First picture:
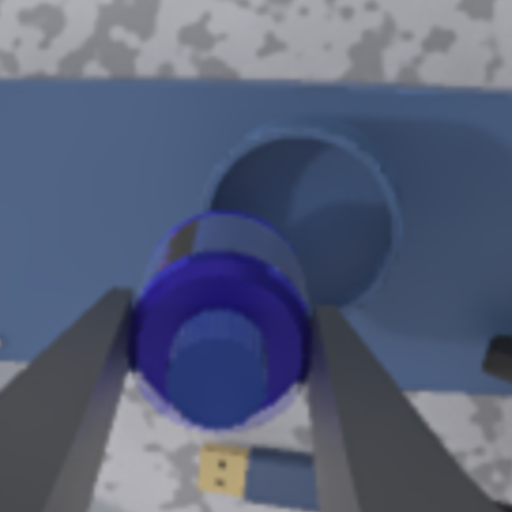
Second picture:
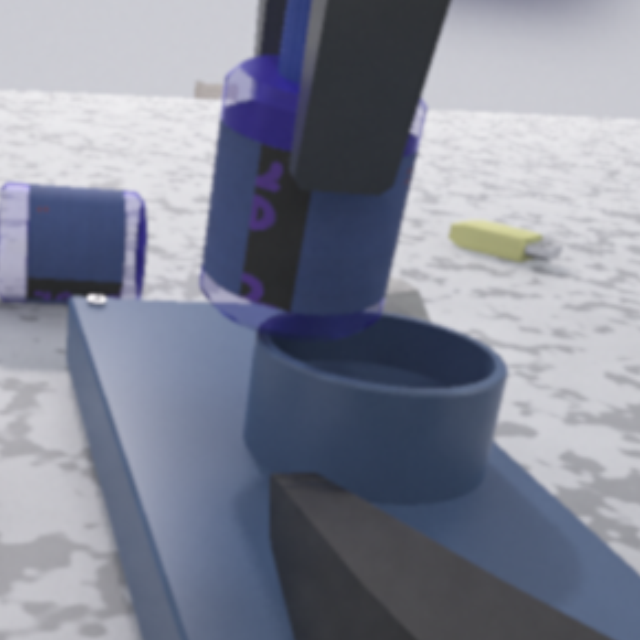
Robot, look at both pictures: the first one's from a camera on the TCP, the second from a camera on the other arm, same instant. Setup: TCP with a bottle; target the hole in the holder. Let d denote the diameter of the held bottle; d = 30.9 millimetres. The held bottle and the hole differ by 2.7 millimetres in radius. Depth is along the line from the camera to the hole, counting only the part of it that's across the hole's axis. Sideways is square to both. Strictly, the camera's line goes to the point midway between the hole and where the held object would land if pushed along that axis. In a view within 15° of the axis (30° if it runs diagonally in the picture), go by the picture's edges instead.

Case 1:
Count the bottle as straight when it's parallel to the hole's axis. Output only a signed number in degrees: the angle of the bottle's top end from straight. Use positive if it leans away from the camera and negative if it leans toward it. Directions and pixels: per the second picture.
-8
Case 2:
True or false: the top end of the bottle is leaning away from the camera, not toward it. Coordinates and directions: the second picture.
False
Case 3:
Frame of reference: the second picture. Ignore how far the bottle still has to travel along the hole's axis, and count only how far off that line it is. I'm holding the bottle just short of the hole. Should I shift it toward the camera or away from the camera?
I should shift it toward the camera.
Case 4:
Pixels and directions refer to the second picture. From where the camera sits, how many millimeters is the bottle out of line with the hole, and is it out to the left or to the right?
16 mm, to the left
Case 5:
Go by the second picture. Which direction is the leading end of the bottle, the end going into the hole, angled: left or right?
left
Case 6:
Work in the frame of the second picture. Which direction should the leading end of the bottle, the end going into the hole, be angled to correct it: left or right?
right
